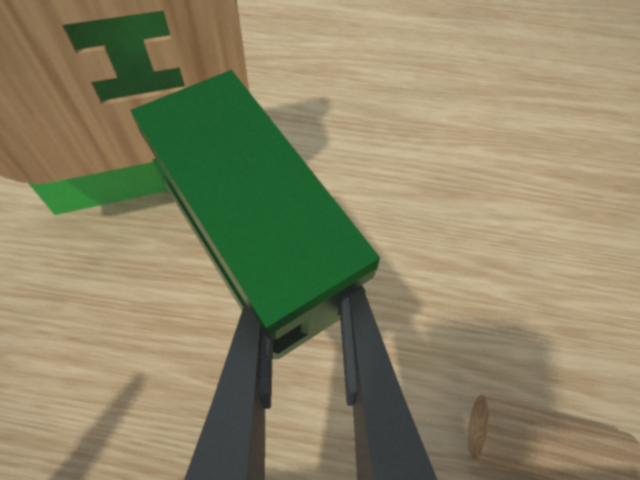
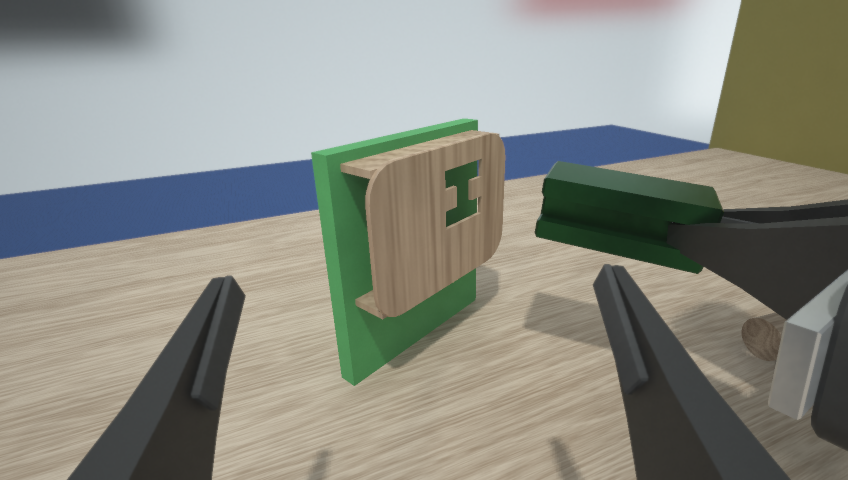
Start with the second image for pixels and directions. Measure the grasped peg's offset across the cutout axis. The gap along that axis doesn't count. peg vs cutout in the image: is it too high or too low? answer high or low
high
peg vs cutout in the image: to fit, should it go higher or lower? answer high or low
low
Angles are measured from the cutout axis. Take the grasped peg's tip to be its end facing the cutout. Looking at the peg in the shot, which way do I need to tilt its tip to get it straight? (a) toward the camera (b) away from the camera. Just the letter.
b
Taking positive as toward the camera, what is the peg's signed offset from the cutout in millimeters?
-12.0 mm
